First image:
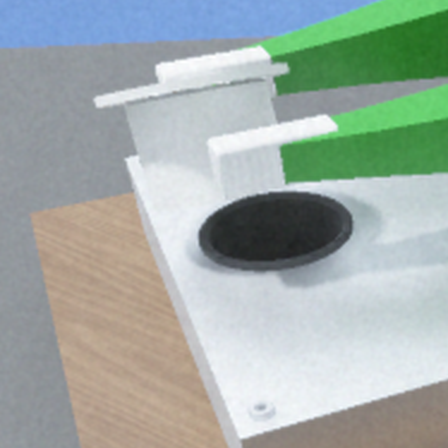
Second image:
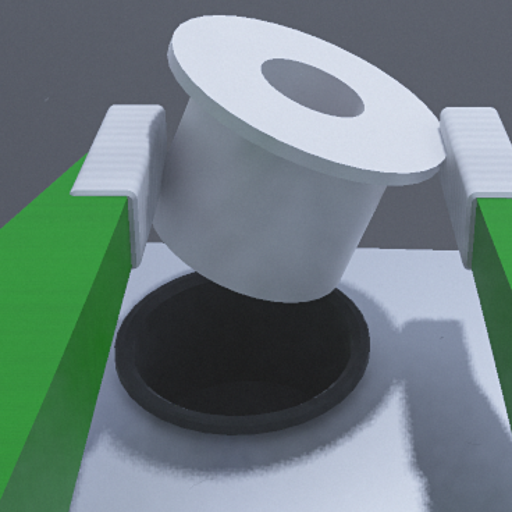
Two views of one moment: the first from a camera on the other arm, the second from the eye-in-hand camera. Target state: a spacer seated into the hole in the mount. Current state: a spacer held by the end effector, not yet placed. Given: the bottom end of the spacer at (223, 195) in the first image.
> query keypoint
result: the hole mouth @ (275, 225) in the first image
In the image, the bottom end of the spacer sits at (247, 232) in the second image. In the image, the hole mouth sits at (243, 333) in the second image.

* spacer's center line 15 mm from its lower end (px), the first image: (206, 130)
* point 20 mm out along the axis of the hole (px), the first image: (262, 148)
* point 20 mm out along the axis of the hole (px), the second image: (241, 213)
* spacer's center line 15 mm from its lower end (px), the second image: (284, 151)
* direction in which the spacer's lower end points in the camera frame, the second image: [-0.38, 0.87, 0.32]
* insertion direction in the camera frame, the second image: [-0.01, 0.94, 0.35]
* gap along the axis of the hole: 10 mm
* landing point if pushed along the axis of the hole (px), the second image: (248, 290)
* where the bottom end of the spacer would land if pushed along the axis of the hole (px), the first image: (231, 235)
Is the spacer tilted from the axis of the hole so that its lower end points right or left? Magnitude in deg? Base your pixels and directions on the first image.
3.9° right
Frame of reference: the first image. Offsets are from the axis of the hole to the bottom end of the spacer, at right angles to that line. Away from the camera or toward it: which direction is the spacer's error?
Toward the camera.
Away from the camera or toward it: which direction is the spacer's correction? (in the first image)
Away from the camera.
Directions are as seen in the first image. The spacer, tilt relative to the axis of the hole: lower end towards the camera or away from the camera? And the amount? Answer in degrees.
21.5° towards
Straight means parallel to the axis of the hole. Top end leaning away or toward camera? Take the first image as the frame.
away
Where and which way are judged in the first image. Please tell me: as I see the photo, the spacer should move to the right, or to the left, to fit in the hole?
To the right
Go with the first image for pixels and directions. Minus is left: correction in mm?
11 mm
